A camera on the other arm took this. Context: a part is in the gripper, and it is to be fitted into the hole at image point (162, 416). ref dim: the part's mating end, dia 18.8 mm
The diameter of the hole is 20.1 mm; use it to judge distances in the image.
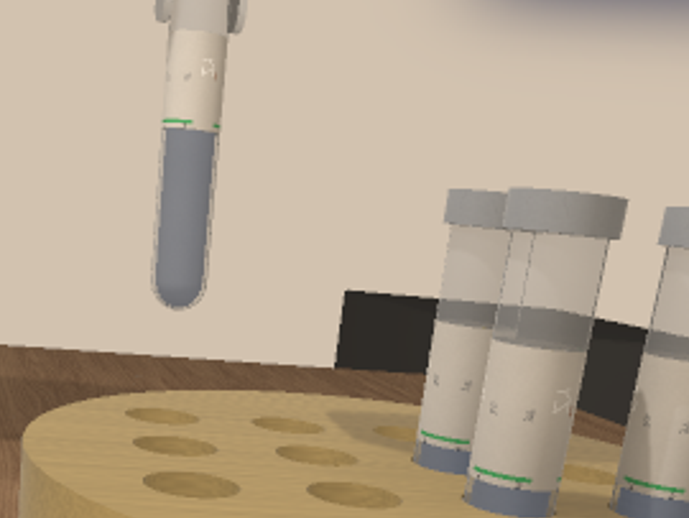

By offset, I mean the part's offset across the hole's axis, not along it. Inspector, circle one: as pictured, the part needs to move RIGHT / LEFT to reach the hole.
Left
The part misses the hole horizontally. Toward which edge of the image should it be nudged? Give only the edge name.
left
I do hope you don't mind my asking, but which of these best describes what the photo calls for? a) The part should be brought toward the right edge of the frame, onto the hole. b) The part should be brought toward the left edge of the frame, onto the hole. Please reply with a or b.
b
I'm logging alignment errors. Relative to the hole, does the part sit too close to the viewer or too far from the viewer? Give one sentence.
It sits too far from the viewer.
